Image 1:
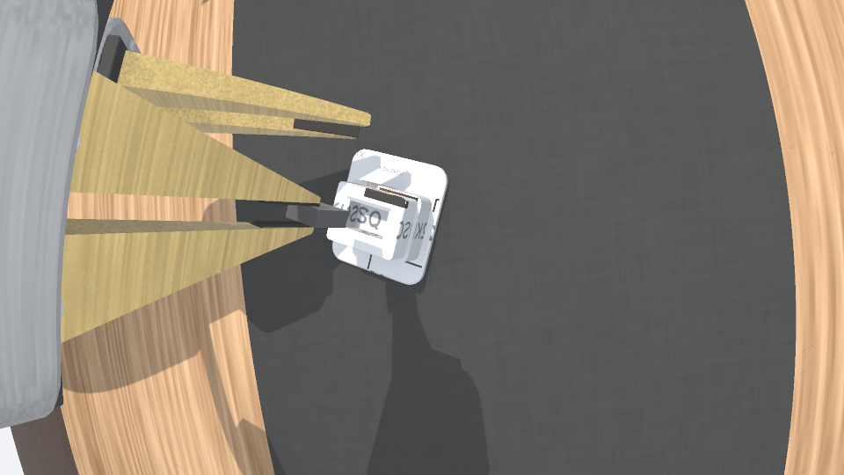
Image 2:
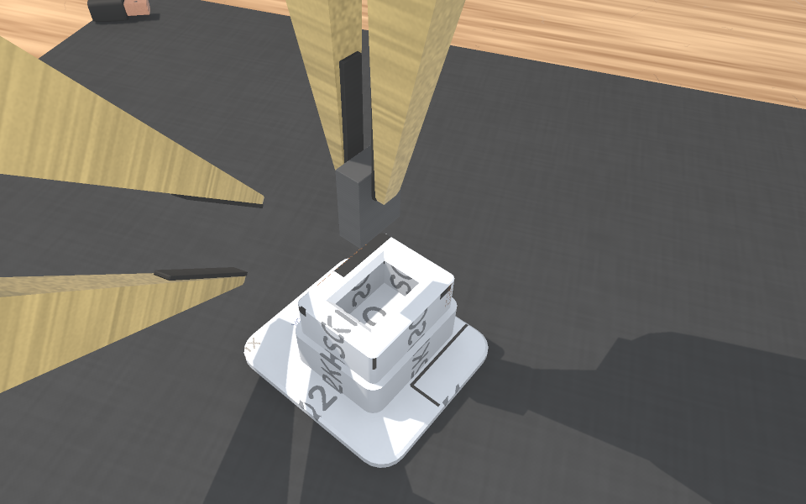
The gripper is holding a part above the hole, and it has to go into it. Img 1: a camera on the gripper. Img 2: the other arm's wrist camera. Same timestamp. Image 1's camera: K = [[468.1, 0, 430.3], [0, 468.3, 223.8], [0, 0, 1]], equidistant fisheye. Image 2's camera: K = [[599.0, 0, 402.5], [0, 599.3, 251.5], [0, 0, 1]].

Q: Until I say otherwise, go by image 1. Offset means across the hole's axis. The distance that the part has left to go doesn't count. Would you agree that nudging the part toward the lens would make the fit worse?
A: No

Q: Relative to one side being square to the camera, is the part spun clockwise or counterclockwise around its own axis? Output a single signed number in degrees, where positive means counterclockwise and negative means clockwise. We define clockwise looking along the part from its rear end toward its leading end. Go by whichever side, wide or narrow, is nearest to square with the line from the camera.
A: -13
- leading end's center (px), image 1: (332,214)
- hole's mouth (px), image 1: (364,219)
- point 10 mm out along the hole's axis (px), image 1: (353,219)
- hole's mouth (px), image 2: (378,289)
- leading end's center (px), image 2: (370,226)
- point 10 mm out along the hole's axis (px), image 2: (378,266)
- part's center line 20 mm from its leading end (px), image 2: (369,165)
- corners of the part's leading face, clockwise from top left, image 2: (339,235), (379,204), (399,216), (360,249)
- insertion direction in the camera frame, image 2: [-0.03, 0.68, 0.74]
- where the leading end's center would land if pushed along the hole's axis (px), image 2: (371,288)
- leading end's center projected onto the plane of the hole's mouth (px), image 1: (362,215)
